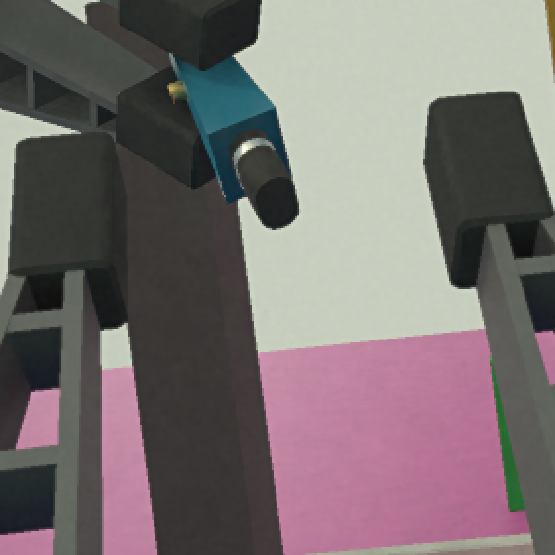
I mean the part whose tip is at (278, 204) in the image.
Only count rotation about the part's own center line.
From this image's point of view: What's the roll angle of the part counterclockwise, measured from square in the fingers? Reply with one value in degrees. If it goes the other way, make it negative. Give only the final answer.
16.9

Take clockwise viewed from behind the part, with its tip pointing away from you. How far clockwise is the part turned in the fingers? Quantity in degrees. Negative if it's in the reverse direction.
16.9

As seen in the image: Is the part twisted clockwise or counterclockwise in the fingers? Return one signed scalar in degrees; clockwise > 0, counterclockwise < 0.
-16.9

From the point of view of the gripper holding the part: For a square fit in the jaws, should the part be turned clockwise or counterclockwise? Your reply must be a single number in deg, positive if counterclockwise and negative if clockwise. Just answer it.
16.9
